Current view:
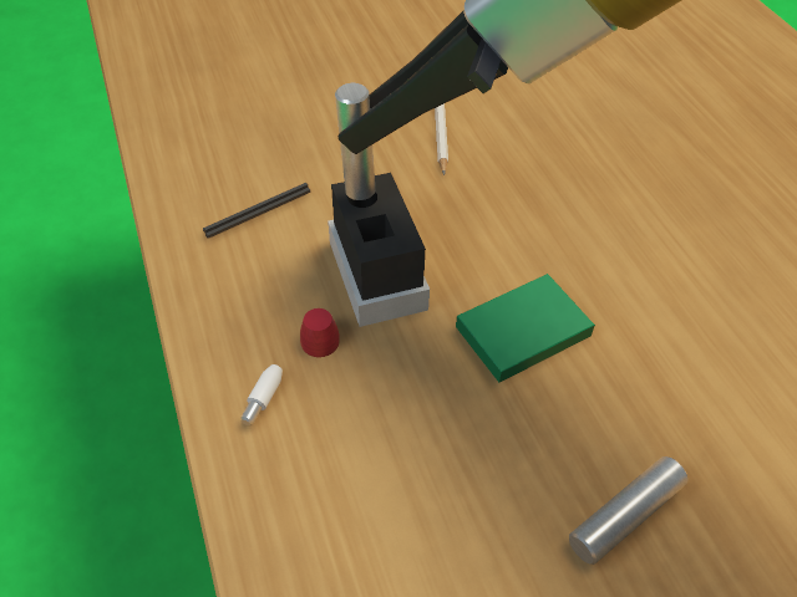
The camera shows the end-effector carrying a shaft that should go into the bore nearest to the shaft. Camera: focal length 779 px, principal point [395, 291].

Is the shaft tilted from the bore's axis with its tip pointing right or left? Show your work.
Tip at [360, 191]
50 mm back along its center line: [355, 130]
If it were straight, that would be at [358, 130]
The difference has a component of 3.4 px left
At about 1.66 px/mm, that's 3.4 / 1.66 = 2.0 mm
Its tail end leans asin(2.0 / 50) = 2° that way, so its tip points right
So: right

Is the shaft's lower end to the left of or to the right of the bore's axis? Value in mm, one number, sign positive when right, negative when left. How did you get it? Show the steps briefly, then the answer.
Tip at [360, 191], bore at [362, 197]
Gap along the axis ≈ 8.7 mm
Pushed straight in, it lands at [360, 200]
Its miss has a component of 1.7 px left
Scale that way ≈ 1.51 px/mm
Offset = 1.7 / 1.51 = 1.1 mm
So: -1.1

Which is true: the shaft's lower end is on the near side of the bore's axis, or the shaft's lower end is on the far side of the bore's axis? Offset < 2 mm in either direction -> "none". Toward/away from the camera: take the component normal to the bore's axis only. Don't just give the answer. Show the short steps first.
Tip at [360, 191], bore at [362, 197]
Gap along the axis ≈ 8.7 mm
Pushed straight in, it lands at [360, 200]
Its miss has a component of 3.8 px to the near side
Scale that way ≈ 1.05 px/mm
Offset = 3.8 / 1.05 = 3.6 mm
So: near side

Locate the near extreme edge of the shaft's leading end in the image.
[360, 200]

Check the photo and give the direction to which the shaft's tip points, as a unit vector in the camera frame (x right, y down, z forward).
[0.03, 0.64, 0.77]

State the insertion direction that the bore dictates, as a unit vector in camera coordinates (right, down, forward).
[-0.01, 0.63, 0.77]

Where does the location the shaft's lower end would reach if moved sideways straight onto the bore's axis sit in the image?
[362, 187]
